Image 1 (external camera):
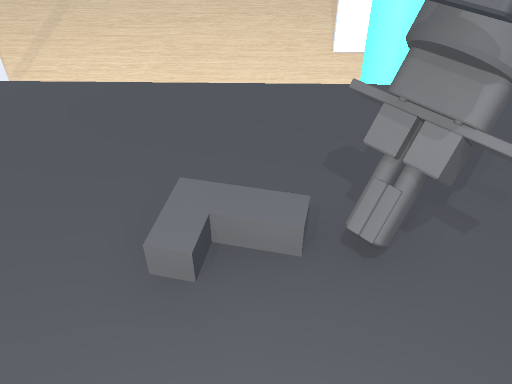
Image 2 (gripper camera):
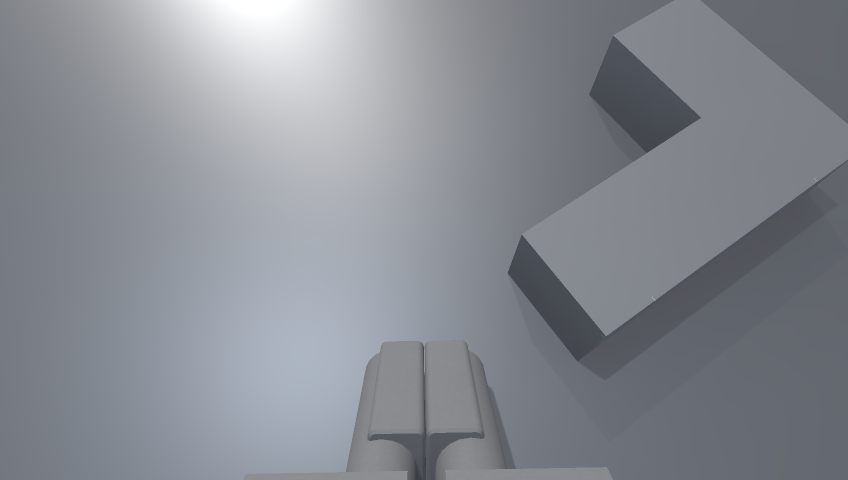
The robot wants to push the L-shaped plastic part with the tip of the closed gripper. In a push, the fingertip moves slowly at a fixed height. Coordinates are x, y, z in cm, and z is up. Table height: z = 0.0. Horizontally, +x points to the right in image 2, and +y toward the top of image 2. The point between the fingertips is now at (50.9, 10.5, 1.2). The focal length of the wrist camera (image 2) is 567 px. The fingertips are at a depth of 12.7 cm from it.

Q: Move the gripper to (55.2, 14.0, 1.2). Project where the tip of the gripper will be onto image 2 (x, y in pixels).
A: (596, 243)

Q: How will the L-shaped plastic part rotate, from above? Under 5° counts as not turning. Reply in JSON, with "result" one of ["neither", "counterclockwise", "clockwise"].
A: {"result": "neither"}

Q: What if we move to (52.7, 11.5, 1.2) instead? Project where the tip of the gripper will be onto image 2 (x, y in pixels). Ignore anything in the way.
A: (500, 342)

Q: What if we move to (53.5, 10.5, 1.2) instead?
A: (537, 388)
